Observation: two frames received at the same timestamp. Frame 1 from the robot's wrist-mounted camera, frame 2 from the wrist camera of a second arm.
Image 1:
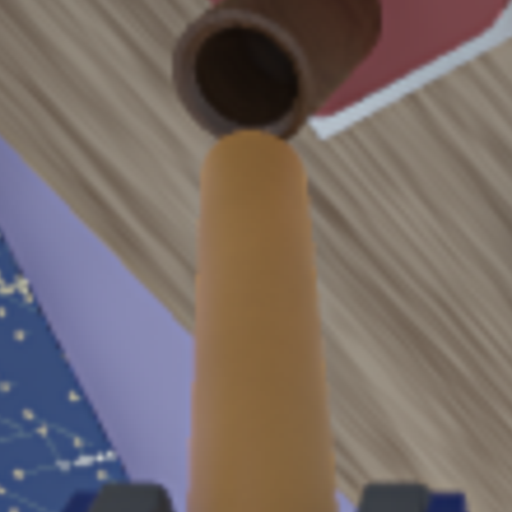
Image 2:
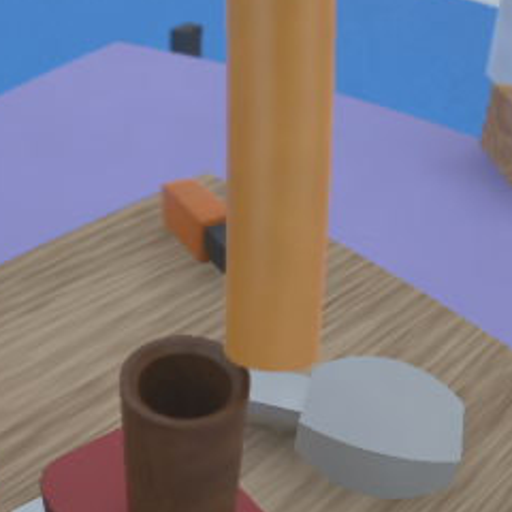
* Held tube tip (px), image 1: x=254, y=178
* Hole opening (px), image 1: x=243, y=80
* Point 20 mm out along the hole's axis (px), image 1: x=196, y=123
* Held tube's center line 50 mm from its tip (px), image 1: x=258, y=317
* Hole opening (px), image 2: x=185, y=378
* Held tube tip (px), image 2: x=271, y=351
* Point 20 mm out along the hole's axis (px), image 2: x=187, y=273
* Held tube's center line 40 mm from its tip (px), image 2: x=279, y=88
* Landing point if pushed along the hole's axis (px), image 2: x=269, y=369
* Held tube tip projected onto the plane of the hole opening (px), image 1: x=262, y=170
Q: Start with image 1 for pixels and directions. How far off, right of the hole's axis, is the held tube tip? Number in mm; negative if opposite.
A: 0.3
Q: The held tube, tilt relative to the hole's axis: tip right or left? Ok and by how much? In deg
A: Left, 17.6°
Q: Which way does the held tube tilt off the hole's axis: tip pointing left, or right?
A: Left
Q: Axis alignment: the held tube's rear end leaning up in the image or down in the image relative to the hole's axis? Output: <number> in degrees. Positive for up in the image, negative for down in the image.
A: -1.3
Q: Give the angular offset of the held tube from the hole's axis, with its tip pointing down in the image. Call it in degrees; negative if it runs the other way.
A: -1.3
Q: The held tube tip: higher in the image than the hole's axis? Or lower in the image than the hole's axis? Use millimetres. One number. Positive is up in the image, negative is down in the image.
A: -13.5
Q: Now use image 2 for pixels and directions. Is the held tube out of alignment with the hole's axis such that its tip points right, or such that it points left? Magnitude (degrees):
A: Right, 2.8°
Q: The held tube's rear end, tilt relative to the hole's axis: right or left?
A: Left
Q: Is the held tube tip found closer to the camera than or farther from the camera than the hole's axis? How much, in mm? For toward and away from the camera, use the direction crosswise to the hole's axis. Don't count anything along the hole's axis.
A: Farther, 3.5 mm
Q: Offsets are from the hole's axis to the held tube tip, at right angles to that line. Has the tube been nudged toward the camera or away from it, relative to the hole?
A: Away from it
